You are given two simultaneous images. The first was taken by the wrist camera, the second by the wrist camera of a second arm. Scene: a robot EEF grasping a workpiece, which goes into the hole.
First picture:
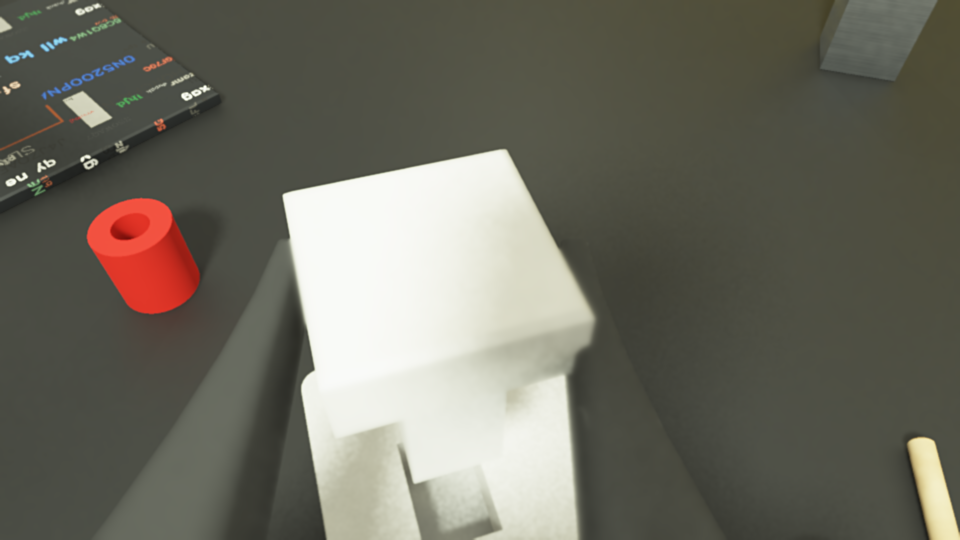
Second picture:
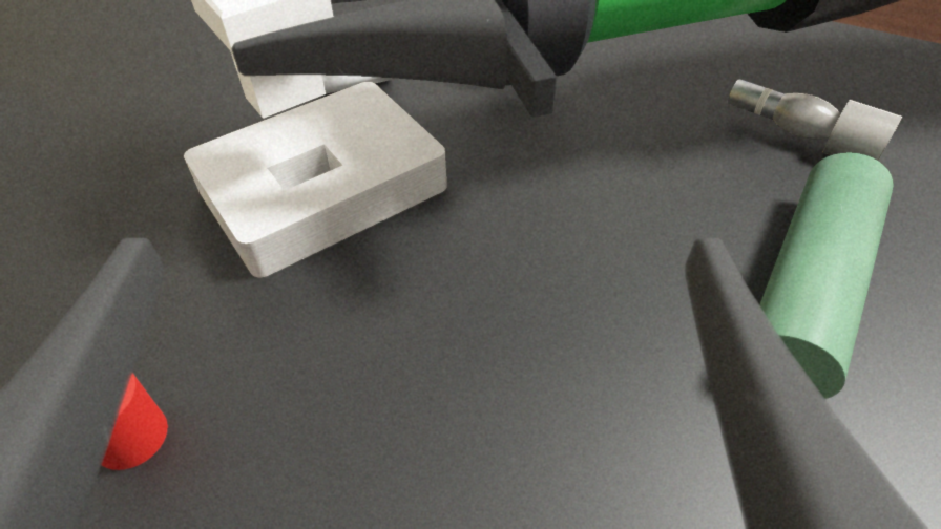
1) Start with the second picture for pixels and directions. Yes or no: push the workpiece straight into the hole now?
Yes. It's lined up and straight, so slide it straight in.
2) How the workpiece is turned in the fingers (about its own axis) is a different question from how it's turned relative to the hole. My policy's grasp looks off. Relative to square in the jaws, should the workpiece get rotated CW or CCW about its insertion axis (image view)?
CW
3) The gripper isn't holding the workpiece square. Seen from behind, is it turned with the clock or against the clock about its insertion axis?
It's turned against the clock.
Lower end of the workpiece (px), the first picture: (439, 409)
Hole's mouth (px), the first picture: (447, 485)
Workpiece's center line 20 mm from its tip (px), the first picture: (433, 330)
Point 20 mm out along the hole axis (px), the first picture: (443, 432)
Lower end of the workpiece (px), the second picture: (285, 95)
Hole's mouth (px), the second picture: (305, 166)
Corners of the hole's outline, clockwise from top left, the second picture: (266, 167), (324, 144), (343, 165), (284, 190)
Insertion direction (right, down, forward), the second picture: [0.02, 0.66, 0.75]
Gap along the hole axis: 27 mm
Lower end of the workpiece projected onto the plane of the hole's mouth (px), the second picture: (304, 166)
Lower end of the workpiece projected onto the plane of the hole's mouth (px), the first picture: (446, 484)
